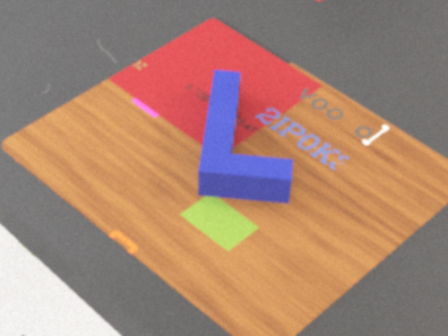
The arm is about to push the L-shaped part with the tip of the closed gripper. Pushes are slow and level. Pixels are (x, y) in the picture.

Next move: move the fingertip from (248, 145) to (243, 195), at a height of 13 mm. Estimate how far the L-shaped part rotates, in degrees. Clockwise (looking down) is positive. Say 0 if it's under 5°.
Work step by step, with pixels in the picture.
In the picture, it goes mostly down.
The center of mass is at (231, 144).
The push's line passes right of the center of mass.
Pushing down, right of the center of mass, turns it clockwise.
Answer: 14
